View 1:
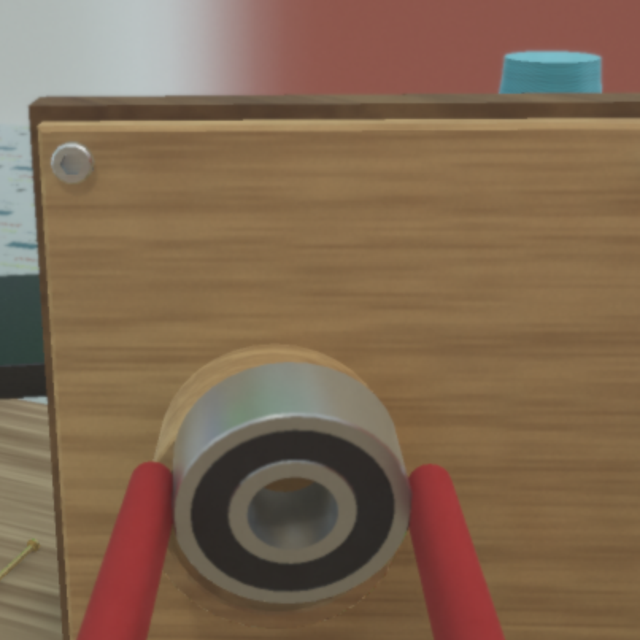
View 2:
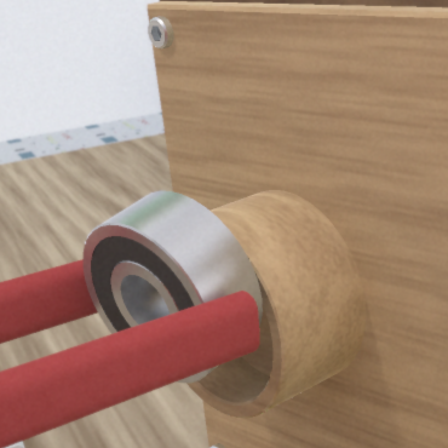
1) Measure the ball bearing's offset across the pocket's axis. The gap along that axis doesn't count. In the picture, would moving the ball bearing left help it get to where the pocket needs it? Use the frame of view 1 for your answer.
Yes
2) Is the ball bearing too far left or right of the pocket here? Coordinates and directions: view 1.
right
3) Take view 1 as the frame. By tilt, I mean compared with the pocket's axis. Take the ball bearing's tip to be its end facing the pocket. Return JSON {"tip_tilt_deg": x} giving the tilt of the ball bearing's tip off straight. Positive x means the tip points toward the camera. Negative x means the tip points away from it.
{"tip_tilt_deg": 10}
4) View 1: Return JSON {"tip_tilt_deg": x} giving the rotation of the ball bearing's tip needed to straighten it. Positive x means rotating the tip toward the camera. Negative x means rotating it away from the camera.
{"tip_tilt_deg": -10}
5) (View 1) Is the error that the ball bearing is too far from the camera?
No
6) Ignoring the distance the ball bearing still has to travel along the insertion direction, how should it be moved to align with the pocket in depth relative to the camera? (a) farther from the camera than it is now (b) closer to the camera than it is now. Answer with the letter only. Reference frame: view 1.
a
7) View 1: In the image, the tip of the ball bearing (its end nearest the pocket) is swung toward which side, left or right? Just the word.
left
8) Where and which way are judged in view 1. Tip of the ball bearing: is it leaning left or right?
Left.
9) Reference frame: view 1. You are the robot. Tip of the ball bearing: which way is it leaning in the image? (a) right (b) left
b
